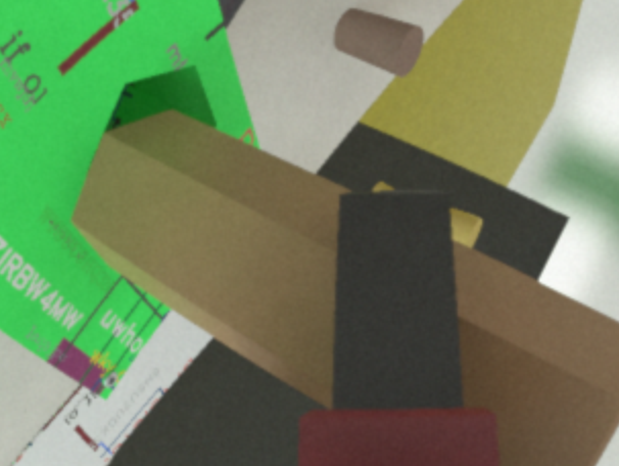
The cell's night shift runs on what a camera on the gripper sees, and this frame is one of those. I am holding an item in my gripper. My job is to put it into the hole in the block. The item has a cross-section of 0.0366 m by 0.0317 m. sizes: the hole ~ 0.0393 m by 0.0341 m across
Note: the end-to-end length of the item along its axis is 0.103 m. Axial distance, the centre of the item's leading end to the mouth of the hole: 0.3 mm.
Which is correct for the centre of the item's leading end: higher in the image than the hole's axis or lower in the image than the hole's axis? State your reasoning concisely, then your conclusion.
Tip at (134, 186), hole at (156, 147)
Gap along the axis ≈ 0.3 mm
Pushed straight in, it lands at (133, 186)
Its miss has a component of 45.1 px toward the bottom of the picture
Scale that way ≈ 4.65 px/mm
Offset = 45.1 / 4.65 = 9.7 mm
So: Lower
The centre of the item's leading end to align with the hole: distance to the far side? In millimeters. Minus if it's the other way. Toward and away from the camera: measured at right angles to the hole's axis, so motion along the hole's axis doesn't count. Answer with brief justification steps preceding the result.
Tip at (134, 186), hole at (156, 147)
Gap along the axis ≈ 0.3 mm
Pushed straight in, it lands at (133, 186)
Its miss has a component of 2.4 px to the near side
Scale that way ≈ 2.94 px/mm
Offset = 2.4 / 2.94 = 0.8 mm
So: 0.8
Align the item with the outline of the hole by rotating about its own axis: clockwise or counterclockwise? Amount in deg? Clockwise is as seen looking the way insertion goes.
0 degrees
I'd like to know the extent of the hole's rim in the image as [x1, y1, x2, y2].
[89, 66, 214, 225]
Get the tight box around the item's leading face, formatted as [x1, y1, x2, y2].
[76, 116, 185, 254]
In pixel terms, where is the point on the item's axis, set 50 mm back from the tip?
(321, 291)
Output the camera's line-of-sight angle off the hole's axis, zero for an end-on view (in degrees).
49 degrees
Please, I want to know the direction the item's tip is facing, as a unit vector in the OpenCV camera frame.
[-0.87, -0.44, 0.23]
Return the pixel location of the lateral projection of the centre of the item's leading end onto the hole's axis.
(157, 148)
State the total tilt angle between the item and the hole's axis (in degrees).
1 degree
